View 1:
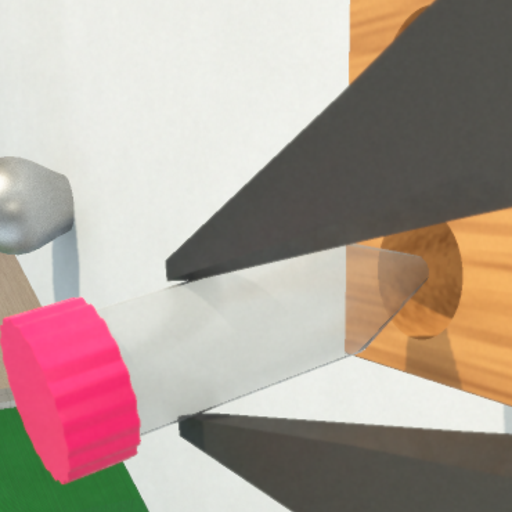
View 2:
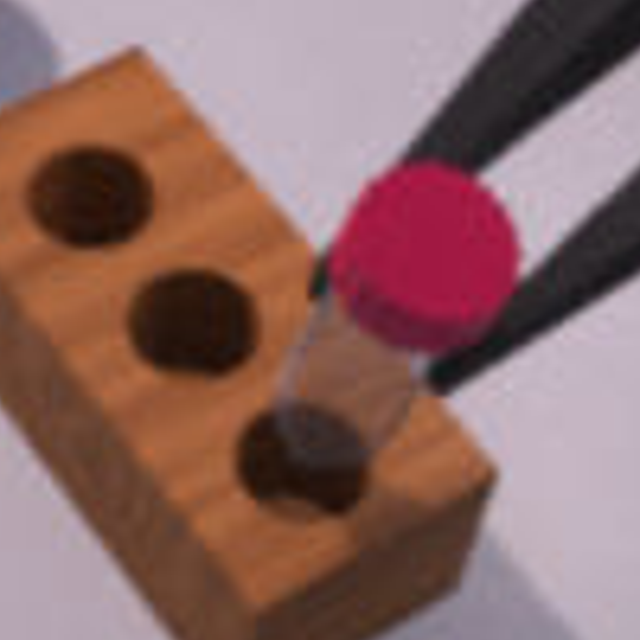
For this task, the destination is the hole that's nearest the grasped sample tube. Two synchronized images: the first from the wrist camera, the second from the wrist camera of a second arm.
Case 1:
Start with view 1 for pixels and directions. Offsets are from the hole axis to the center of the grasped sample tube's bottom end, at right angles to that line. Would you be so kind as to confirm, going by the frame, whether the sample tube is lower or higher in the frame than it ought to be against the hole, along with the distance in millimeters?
Higher, 0.8 mm

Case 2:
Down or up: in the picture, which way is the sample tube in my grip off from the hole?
up

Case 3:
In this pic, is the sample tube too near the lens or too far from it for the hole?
Too near

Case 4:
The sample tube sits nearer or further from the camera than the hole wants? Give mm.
Nearer, 1.2 mm.

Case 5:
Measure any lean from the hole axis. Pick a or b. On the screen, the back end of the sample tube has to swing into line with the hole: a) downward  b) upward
b

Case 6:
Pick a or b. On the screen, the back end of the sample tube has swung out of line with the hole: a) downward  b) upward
a

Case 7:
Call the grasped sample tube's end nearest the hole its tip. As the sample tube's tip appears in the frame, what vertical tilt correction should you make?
Tip tilted down
